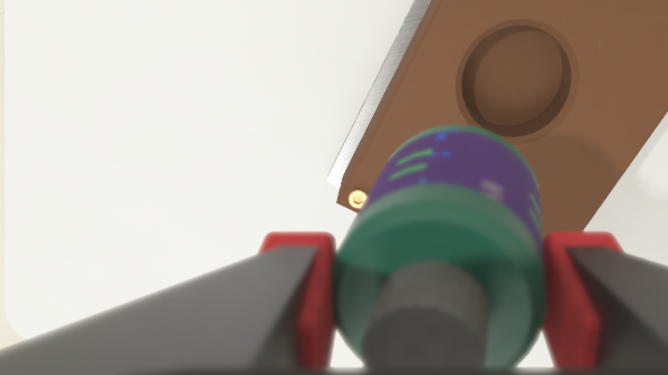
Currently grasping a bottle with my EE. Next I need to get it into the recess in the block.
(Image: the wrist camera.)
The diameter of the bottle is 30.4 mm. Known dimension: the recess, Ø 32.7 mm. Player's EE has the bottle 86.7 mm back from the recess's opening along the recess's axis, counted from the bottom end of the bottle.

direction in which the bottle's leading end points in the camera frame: [0.15, -0.47, 0.87]
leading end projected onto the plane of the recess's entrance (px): (438, 95)
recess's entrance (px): (517, 84)

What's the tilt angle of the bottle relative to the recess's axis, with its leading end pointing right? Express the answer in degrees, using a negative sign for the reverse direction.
9

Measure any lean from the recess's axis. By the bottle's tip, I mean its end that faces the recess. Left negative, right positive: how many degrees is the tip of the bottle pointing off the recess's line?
9°
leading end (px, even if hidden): (457, 202)

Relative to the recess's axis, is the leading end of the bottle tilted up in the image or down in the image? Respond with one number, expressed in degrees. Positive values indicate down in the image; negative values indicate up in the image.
0
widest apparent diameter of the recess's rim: 116 px
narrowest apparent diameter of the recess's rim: 107 px

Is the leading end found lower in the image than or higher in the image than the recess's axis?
lower

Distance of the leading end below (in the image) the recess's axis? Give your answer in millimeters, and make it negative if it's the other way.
3.0
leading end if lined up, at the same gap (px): (584, 186)
